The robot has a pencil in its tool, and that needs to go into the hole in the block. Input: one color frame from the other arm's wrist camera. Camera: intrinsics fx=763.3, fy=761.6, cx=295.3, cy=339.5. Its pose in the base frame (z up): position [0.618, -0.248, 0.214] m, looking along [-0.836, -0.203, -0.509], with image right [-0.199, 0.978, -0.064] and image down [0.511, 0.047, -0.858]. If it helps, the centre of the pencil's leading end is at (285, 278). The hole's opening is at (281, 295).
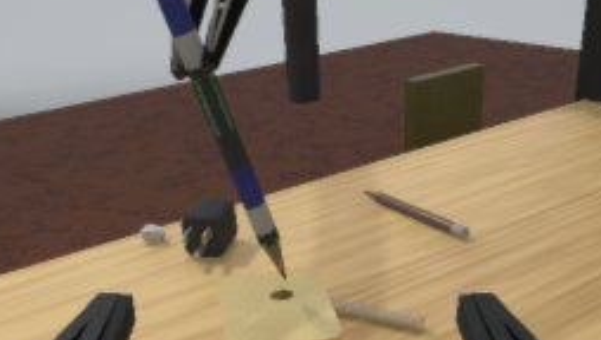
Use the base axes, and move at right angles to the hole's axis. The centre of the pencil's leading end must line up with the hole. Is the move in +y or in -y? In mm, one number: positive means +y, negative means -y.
-3.1
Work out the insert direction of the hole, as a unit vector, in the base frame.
[0.00, 0.00, -1.00]
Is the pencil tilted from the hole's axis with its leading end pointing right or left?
right
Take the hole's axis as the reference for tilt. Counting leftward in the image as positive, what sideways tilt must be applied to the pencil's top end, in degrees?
-16°
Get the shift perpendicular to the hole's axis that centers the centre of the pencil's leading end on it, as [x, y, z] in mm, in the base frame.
[-3.0, -3.1, 0.0]
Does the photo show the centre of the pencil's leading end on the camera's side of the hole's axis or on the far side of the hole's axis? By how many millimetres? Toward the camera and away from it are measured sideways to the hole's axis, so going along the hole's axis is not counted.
Can't tell exactly from this view: somewhere between 9.0 mm to the camera's side and 2.0 mm to the far side. A closer look or another angle would help.
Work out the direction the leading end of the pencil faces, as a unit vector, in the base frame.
[-0.09, 0.26, -0.96]
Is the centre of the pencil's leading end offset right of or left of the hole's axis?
right
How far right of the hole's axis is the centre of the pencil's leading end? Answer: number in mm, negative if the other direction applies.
2.2
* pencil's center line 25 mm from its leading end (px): (265, 230)
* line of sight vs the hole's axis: 63°
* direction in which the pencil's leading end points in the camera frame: [0.33, 0.79, 0.51]
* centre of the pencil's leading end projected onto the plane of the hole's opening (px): (286, 298)
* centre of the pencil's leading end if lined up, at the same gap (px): (280, 275)
